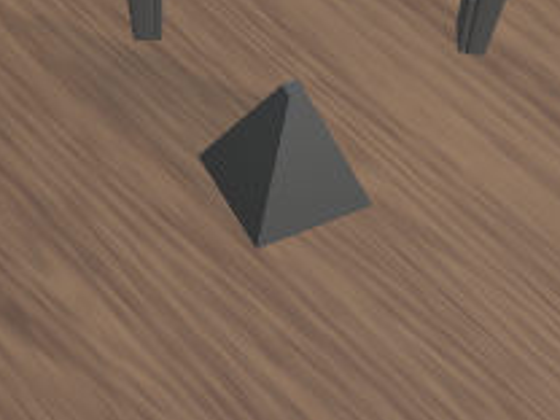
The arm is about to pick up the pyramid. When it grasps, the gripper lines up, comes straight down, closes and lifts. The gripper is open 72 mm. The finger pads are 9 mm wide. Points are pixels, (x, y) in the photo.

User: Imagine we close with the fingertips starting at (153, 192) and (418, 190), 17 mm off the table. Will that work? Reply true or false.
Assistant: false
